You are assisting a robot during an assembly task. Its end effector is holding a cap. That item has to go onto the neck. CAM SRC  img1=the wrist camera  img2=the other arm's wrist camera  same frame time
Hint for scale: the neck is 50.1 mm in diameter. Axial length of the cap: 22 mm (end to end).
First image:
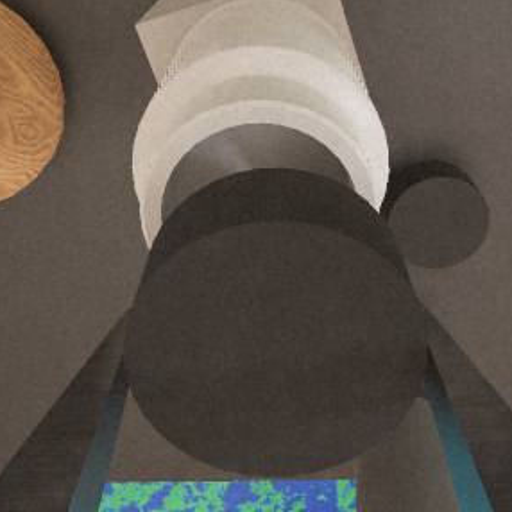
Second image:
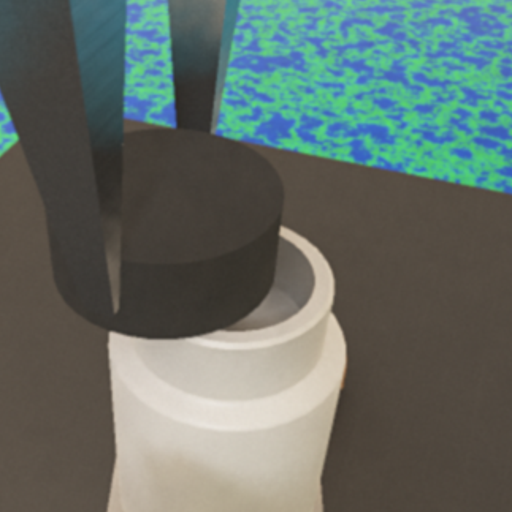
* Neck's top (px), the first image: (260, 215)
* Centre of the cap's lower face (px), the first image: (274, 286)
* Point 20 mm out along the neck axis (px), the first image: (258, 269)
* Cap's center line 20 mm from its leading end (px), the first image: (276, 348)
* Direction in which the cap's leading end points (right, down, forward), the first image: [-0.02, -0.29, 0.96]
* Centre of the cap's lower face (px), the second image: (163, 262)
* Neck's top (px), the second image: (229, 272)
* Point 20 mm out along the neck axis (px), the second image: (233, 206)
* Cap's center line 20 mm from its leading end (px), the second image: (162, 196)
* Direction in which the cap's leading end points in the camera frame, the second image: [0.05, 0.77, 0.64]
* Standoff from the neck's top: 0.5 mm
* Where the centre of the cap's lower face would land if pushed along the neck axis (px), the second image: (163, 263)
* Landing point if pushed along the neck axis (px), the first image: (274, 284)

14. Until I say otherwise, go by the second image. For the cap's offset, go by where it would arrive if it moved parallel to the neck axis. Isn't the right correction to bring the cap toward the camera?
Yes

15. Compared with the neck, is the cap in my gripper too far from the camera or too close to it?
It's too far from the camera.
